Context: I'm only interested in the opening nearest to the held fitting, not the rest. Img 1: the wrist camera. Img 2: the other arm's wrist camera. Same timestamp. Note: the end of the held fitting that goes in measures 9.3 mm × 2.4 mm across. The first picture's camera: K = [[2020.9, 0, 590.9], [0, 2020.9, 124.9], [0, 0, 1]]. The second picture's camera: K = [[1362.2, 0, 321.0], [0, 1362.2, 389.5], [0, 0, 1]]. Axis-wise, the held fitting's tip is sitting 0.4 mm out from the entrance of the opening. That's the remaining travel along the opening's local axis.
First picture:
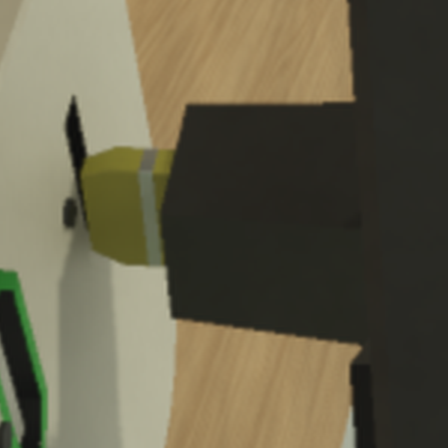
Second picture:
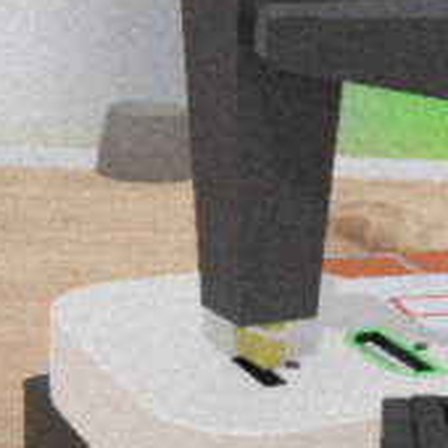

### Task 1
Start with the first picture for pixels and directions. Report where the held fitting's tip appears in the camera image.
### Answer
[89, 204]
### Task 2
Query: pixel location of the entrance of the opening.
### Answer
[81, 164]
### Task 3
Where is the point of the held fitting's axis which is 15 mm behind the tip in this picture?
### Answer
[316, 220]
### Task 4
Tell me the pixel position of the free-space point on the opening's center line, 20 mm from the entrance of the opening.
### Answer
[384, 173]
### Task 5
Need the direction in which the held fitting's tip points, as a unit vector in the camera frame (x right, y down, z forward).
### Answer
[-1.00, -0.07, -0.04]
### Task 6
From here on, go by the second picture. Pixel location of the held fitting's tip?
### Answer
[257, 359]
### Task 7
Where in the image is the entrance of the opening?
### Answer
[258, 370]
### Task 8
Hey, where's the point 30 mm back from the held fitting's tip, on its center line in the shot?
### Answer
[262, 104]
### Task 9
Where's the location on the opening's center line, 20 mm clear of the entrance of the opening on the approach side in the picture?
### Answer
[266, 204]
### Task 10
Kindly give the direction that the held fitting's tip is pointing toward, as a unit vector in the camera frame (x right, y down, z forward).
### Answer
[-0.04, 0.94, 0.33]
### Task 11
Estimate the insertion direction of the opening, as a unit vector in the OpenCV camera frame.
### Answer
[-0.06, 0.92, 0.38]
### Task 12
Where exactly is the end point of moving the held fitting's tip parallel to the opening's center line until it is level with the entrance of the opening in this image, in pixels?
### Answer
[257, 362]
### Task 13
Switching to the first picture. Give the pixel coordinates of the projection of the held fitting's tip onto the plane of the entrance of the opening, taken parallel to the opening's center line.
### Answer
[83, 204]
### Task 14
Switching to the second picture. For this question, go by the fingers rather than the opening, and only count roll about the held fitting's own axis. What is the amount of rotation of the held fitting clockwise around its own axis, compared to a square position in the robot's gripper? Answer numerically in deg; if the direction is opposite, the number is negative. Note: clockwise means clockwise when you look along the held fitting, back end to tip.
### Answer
-17.0
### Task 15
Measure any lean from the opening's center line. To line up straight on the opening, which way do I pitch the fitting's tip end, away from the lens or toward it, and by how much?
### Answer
Away from the lens, 3.1°
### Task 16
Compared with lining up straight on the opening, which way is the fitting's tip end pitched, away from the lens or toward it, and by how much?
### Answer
Toward the lens, 3.1°
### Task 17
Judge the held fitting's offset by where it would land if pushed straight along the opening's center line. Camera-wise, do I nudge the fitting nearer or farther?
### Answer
nearer
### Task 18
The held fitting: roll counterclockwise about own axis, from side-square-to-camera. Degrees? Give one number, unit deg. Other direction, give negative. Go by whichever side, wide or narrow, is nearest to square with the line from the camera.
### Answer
28.0
